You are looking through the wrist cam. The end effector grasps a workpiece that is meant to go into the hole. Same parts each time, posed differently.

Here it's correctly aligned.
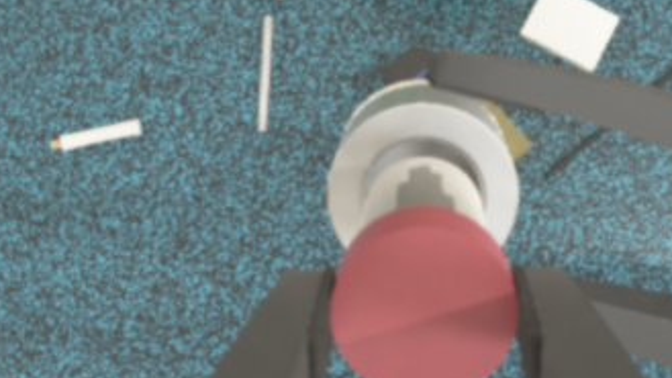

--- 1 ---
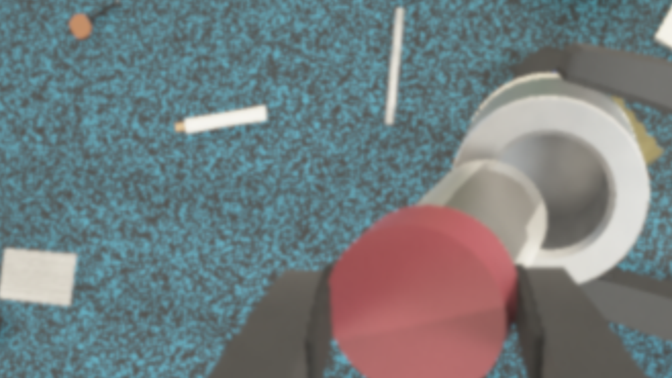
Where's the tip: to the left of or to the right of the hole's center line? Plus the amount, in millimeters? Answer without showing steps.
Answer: Left, 11 mm
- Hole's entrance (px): (549, 195)

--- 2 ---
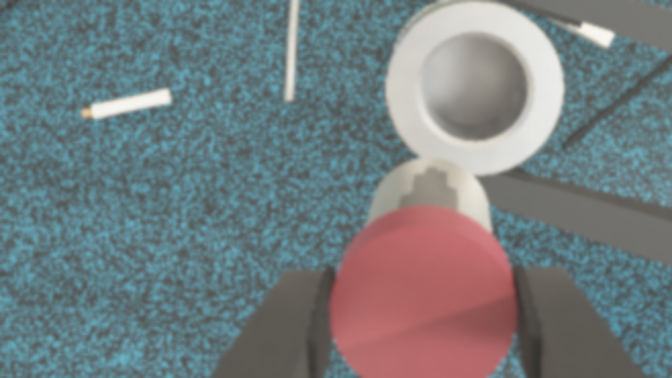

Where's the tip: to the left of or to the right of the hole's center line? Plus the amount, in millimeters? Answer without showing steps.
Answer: Left, 10 mm
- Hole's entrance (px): (475, 90)

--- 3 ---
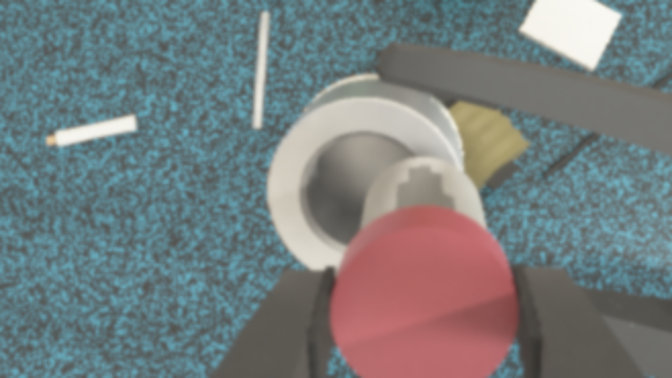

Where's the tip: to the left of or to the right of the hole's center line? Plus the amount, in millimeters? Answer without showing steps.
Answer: Right, 12 mm
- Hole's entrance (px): (364, 195)

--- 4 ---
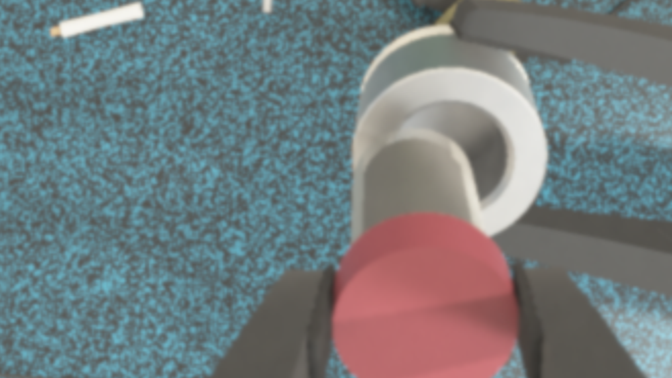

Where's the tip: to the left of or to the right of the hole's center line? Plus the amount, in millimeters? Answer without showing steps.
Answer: Left, 7 mm
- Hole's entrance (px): (449, 161)

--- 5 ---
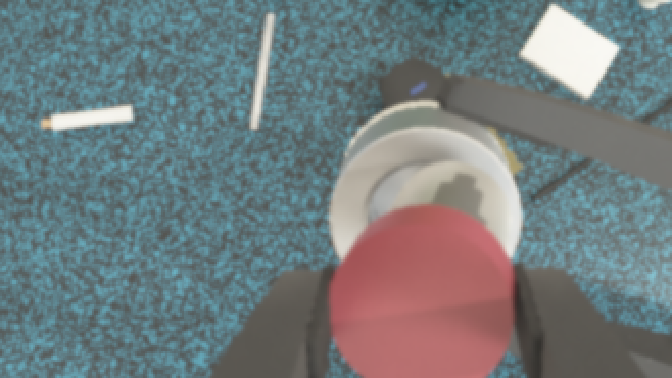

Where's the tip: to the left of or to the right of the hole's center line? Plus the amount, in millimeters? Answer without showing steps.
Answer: Right, 5 mm
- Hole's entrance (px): (425, 222)

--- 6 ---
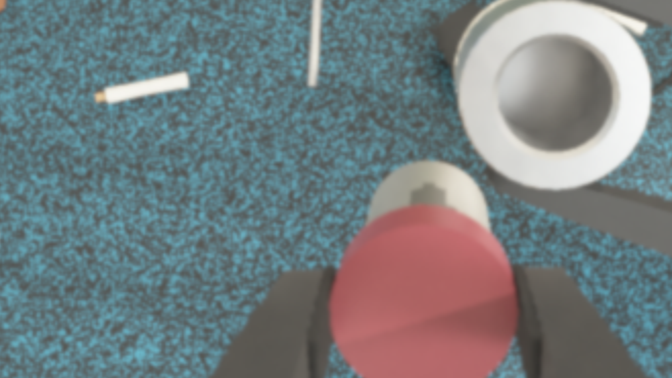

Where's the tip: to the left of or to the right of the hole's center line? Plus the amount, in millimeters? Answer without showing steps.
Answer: Left, 25 mm
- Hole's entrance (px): (556, 97)

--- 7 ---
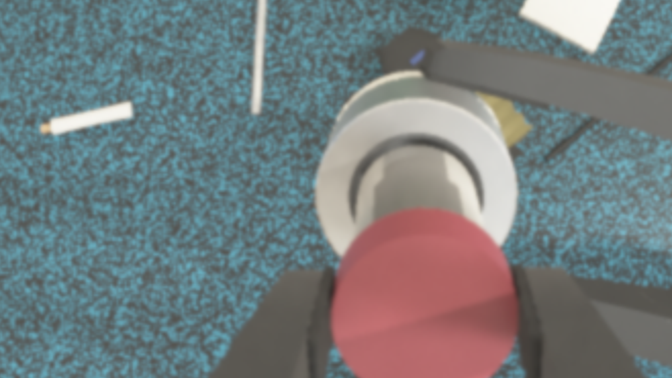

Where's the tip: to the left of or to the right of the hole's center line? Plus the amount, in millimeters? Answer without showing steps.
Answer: 0 mm
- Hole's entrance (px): (416, 198)
